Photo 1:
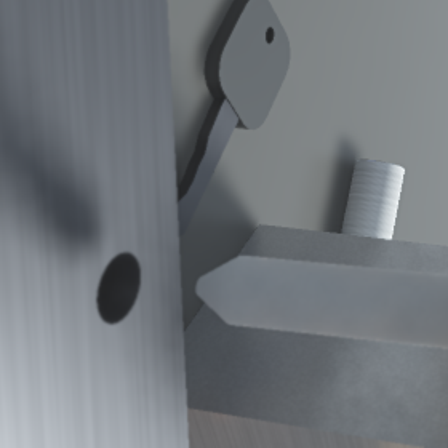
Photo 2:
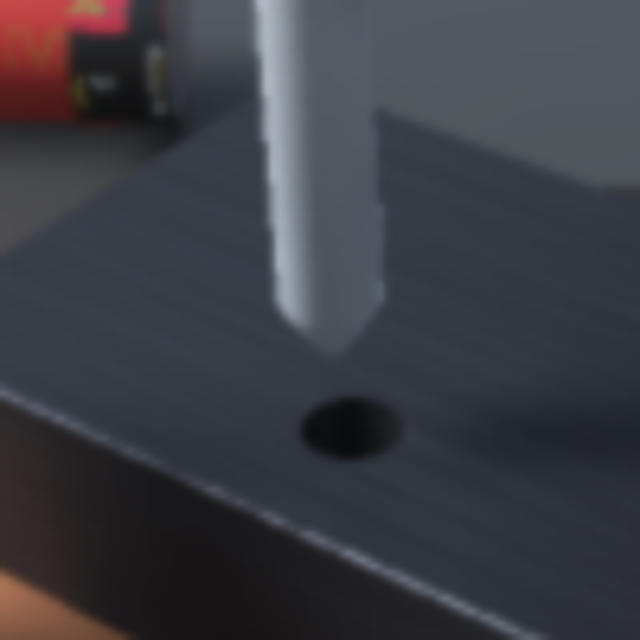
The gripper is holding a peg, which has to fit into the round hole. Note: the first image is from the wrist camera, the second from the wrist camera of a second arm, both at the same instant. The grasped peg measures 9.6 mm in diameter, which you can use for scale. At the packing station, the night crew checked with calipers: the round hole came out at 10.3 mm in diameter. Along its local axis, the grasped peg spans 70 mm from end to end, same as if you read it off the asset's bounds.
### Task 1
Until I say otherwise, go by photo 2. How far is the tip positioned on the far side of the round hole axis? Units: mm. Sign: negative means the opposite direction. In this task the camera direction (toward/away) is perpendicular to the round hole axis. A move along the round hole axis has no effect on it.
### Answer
-2.6

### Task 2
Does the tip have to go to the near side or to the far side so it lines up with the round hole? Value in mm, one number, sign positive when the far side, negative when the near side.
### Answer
2.6

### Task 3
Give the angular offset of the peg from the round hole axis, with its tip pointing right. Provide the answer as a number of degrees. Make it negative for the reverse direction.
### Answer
1

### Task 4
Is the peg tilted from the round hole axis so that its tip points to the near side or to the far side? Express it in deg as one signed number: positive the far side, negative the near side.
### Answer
2

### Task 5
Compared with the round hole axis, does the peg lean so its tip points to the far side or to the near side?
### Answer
Far side

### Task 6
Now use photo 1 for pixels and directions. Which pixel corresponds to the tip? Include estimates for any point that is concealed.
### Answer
(200, 286)

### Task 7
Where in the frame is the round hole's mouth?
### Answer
(119, 287)

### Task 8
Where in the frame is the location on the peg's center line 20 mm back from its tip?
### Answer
(328, 299)

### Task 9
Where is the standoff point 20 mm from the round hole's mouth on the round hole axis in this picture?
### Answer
(241, 304)

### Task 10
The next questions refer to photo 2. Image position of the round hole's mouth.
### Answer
(351, 428)

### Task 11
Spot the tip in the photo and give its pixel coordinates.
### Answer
(333, 346)

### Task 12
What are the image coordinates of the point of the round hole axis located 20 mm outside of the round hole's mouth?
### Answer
(347, 256)

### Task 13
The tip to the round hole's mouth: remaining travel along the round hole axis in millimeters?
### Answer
11.6 mm

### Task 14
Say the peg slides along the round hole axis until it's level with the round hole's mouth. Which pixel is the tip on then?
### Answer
(337, 444)

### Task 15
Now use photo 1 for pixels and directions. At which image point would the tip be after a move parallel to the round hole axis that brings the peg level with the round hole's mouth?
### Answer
(131, 276)

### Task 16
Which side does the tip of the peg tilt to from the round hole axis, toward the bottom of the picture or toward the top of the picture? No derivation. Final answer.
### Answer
Down

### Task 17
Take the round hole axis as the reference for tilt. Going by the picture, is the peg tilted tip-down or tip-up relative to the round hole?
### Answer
tip-down
